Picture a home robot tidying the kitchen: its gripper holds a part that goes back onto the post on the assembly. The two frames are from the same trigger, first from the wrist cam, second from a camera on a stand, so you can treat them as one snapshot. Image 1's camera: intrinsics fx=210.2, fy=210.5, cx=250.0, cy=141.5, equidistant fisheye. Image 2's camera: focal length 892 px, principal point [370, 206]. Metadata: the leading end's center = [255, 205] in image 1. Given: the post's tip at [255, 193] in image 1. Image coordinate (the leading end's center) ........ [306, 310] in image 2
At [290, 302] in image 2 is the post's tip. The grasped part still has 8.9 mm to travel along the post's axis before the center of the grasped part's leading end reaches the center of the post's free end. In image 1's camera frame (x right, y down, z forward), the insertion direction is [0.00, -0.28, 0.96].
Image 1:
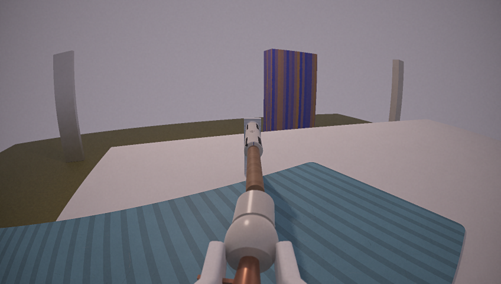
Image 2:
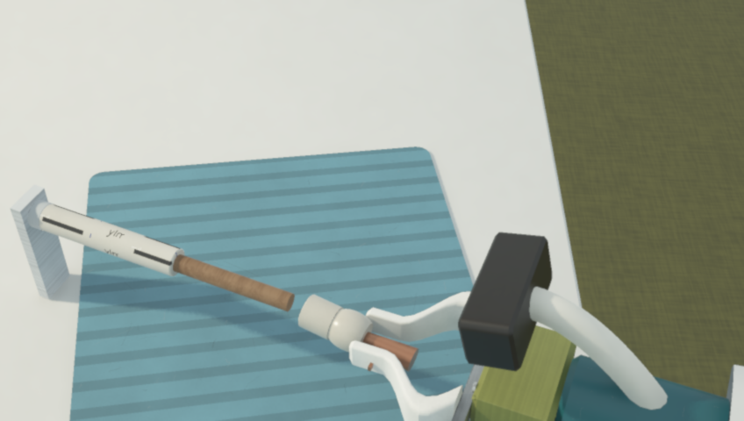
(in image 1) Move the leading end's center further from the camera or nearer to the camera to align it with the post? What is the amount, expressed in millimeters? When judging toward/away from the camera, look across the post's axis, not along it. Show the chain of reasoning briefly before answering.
Image 1: leading end at [255, 205], post at [255, 193]
Image 2: leading end at [306, 310], post at [290, 302]
Let g be the gap along the axis, d the offset away from image 1's camera, and s the offset to the right in image 1
s ≈ -0.1 mm
In image 1 it looks 5.8 mm out along the axis: 0.5 g + 0.86 d = 5.8
In image 2 it looks 8.9 mm out along the axis: 0.96 g + 0.25 d + 0.16 s = 8.9
Solving: g = 8.9 mm, d = 1.6 mm
So: Nearer, 1.6 mm

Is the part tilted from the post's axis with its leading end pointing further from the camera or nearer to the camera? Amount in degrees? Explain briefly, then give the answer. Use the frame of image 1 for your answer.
If it were straight, the part would be seen about 34° from end-on
It's seen about 37° from end-on
Its tail end leans 37 - 34 = 3° further from the camera, so its leading end points nearer to the camera
So: Nearer, 3°

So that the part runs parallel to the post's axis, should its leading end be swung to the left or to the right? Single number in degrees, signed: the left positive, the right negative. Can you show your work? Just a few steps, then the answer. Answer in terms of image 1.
Leading end at [255, 205]
30 mm back along its center line: [250, 254]
If it were straight, that would be at [257, 252]
The difference has a component of 7.1 px to the left
At about 2.89 px/mm, that's 7.1 / 2.89 = 2.5 mm
Its tail end leans asin(2.5 / 30) = 5° that way, so its leading end points to the right
So: 5
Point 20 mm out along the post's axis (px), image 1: [256, 217]
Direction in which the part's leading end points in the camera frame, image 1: [0.08, -0.33, 0.94]
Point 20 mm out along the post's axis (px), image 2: [326, 315]
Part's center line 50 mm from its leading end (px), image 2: [396, 352]
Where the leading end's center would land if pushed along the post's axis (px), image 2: [290, 304]
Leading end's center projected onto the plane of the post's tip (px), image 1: [255, 195]
